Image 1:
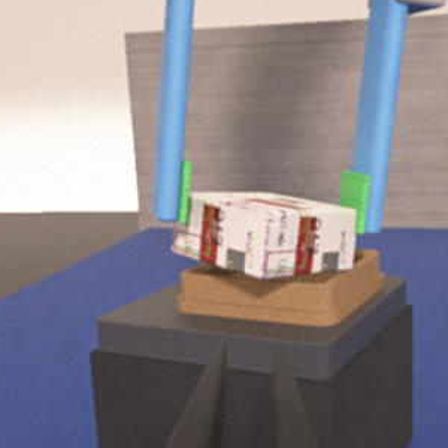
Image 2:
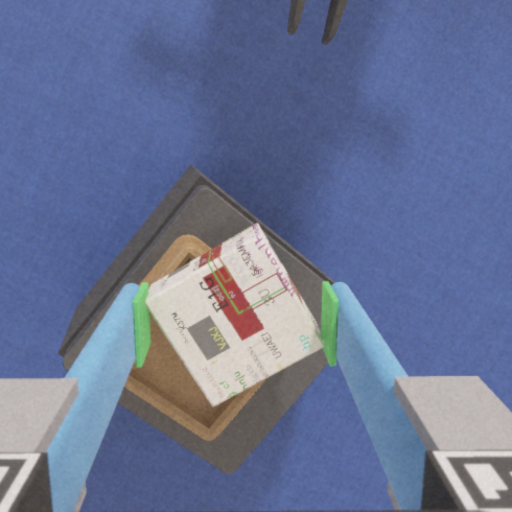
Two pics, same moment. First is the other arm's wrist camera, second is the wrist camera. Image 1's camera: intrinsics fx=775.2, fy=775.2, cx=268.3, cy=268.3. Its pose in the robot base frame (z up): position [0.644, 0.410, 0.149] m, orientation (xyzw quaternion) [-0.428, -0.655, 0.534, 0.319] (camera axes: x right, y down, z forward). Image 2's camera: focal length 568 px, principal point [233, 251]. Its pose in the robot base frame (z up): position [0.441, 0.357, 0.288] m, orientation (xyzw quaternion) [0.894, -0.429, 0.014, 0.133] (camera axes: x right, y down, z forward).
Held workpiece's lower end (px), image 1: [261, 261]
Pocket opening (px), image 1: [283, 261]
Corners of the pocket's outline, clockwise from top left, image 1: [192, 272], [253, 245], [368, 251], [320, 281]
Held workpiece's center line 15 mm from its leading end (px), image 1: [265, 219]
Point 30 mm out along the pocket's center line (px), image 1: [280, 182]
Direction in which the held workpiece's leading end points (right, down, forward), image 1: [-0.10, 0.98, 0.19]
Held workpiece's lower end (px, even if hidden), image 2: [235, 304]
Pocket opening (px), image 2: [200, 348]
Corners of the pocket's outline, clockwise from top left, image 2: [189, 258], [290, 335], [209, 431], [106, 361]
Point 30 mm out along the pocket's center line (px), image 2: [207, 383]
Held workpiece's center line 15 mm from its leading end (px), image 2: [235, 318]
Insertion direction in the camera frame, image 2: [-0.14, -0.22, 0.96]
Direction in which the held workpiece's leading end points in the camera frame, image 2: [0.00, -0.23, 0.97]
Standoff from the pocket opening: 5 mm
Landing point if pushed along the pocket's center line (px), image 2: [233, 299]
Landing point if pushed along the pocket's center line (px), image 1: [262, 275]
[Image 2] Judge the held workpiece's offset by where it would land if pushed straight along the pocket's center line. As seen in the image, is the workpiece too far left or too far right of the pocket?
Too far right
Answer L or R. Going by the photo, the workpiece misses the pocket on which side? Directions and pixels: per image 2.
R
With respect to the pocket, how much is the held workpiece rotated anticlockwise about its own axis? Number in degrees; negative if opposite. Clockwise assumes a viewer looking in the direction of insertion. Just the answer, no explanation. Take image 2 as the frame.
-20
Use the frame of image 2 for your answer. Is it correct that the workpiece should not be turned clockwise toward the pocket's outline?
Yes
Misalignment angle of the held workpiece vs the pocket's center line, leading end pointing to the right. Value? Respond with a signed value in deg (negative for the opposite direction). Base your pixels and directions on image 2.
8
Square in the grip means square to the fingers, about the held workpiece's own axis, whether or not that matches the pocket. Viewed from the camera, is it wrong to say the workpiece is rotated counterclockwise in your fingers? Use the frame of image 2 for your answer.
No
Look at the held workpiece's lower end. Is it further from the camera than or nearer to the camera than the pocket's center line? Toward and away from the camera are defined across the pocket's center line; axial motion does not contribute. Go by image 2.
Nearer
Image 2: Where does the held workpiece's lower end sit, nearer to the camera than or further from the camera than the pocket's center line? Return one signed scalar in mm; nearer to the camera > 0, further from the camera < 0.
14
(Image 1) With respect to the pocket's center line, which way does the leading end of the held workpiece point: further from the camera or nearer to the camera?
Nearer
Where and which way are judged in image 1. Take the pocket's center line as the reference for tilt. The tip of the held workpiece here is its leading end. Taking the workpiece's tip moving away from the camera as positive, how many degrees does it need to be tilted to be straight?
2°
